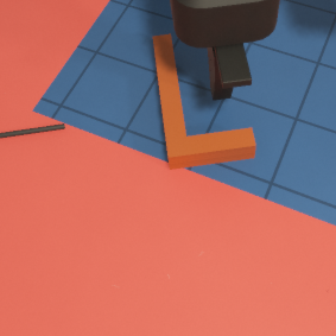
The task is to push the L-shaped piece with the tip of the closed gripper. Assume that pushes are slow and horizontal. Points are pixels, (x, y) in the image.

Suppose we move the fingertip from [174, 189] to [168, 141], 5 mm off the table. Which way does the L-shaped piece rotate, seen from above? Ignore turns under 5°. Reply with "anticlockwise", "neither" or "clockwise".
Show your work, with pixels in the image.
In the image, it goes mostly up.
The center of mass is at [184, 111].
The push's line passes left of the center of mass.
Pushing up, left of the center of mass, turns it clockwise.
Answer: clockwise
